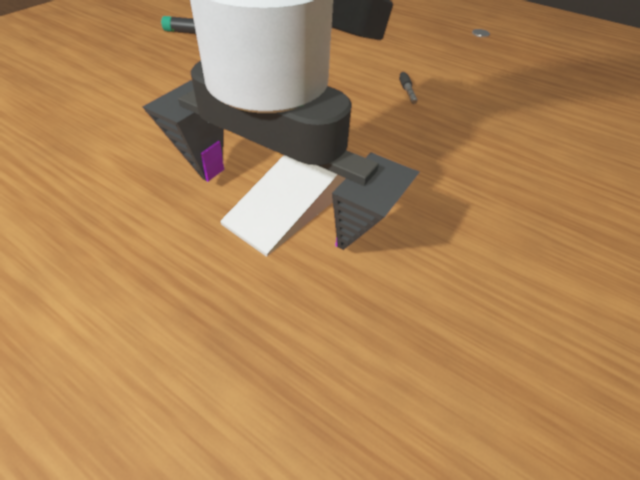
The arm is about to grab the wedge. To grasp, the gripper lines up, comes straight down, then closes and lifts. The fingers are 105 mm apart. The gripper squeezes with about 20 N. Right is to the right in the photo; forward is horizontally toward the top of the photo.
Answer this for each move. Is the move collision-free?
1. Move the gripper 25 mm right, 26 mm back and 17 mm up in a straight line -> Yes
